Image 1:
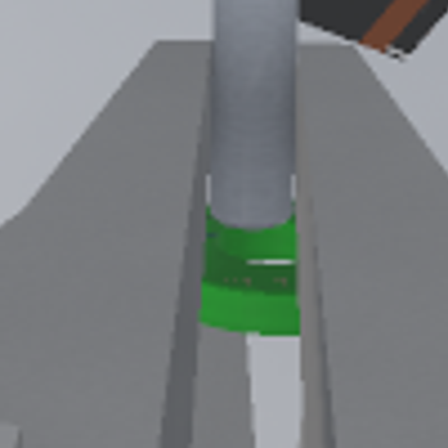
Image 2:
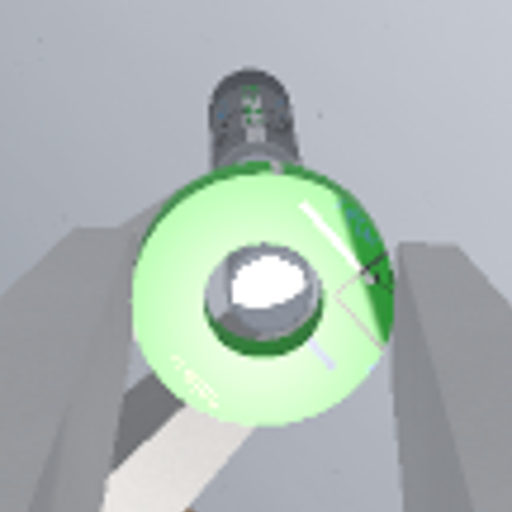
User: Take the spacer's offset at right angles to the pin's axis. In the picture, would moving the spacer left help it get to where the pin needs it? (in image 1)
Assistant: Yes
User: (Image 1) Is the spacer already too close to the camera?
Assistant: No
